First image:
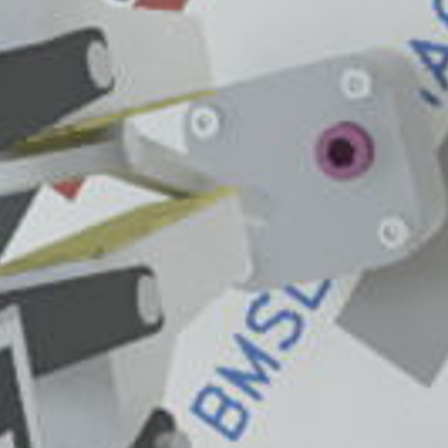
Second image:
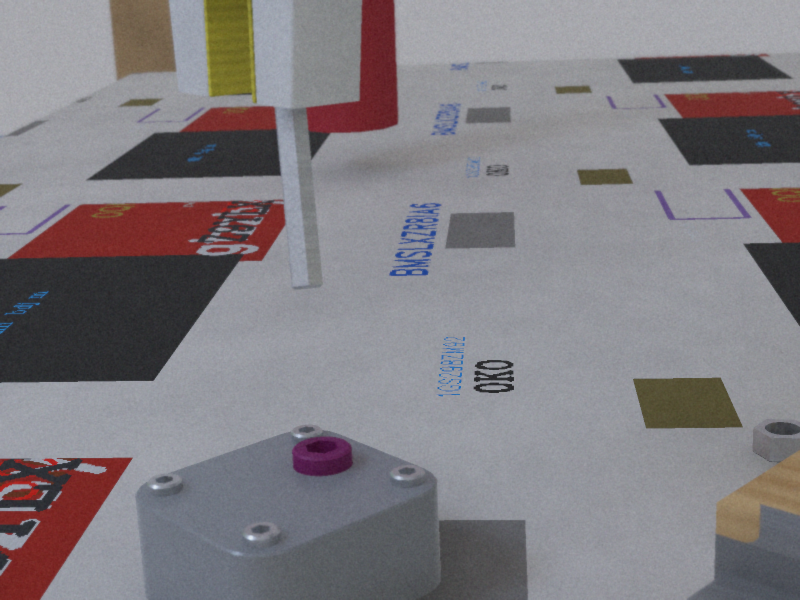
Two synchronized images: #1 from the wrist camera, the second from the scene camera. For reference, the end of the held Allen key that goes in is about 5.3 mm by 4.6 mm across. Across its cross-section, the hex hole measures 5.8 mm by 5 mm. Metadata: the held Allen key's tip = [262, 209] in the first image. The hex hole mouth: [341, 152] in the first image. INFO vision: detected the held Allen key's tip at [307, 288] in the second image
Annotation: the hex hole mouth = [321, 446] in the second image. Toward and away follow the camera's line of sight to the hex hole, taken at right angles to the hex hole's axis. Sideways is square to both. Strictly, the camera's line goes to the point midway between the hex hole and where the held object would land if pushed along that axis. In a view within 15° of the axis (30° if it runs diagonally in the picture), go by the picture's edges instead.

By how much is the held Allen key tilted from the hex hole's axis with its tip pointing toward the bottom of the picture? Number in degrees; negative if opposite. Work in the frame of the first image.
+13.4
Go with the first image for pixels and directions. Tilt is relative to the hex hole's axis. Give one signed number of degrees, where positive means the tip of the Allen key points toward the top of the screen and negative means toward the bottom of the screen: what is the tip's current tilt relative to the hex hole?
-13.4
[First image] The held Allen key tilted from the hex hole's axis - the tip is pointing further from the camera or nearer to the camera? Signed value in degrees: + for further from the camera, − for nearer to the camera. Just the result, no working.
+13.4
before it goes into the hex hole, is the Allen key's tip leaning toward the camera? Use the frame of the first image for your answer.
no
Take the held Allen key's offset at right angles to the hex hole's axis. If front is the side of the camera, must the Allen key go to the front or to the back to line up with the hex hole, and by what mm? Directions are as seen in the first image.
To the front, 4.1 mm.
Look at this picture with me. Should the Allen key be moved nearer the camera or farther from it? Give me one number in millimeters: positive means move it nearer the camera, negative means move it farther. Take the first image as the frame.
+4.1 mm
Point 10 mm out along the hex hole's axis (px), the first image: [321, 162]
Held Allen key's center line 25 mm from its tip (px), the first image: [208, 188]
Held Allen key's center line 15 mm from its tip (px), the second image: [298, 191]
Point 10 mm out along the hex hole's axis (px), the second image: [318, 389]
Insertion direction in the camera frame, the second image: [0.04, 0.96, 0.28]
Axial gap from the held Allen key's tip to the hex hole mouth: 2.83 cm
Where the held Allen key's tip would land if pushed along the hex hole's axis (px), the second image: [317, 458]
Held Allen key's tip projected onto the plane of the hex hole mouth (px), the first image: [327, 175]
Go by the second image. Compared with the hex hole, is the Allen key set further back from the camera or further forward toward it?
Further forward
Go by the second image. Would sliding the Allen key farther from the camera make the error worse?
No
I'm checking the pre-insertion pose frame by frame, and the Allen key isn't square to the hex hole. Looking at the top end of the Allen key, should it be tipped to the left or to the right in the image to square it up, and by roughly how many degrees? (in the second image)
To the right, about 2.0°
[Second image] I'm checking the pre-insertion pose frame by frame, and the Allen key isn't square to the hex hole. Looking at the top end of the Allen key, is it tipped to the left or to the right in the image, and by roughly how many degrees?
To the left, about 2.0°
